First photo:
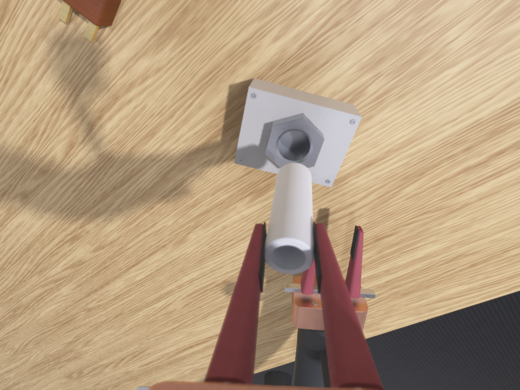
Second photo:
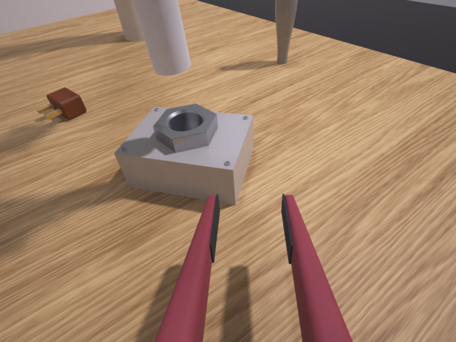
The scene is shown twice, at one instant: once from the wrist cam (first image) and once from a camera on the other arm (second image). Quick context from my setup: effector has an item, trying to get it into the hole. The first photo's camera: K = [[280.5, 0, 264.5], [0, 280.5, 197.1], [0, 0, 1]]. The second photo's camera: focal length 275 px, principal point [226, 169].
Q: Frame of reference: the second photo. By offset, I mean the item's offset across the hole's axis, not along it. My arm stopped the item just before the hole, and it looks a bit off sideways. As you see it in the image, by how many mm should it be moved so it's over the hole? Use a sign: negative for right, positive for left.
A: -1.3 mm
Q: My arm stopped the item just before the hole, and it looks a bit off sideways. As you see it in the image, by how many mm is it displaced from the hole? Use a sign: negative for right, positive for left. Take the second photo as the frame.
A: +1.3 mm
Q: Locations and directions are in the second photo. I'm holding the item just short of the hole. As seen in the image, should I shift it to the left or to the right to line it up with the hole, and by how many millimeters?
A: To the right, 1.3 mm
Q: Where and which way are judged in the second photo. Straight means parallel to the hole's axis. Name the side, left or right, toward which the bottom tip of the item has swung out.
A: right
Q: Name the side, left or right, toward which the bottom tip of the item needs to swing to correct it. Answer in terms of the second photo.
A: left
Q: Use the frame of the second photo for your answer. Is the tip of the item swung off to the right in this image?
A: Yes.
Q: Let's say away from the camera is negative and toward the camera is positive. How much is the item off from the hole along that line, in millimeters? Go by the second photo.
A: +5.0 mm
